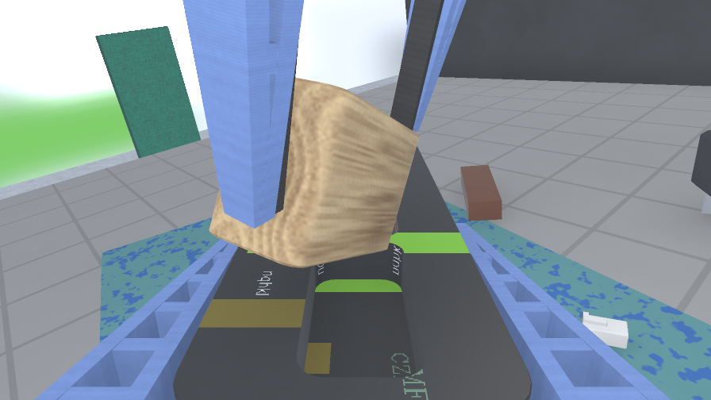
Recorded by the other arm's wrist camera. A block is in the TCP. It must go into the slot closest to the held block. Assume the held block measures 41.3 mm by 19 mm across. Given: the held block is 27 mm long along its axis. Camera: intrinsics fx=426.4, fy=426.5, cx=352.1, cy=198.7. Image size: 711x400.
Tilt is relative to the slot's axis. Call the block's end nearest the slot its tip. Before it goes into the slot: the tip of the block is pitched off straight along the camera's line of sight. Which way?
Toward the lens
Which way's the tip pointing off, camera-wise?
Toward the camera.
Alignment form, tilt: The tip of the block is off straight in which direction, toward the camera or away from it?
The tip is off straight by 17.8° toward the camera.
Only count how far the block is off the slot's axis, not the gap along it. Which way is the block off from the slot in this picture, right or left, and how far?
Left, 9.5 mm
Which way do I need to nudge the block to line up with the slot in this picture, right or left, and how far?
Right, 9.5 mm
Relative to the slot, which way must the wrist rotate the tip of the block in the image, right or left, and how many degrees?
Right, 16.1 degrees
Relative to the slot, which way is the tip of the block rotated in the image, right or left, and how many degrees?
Left, 16.1 degrees
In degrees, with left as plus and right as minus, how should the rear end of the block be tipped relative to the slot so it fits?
+16.1°
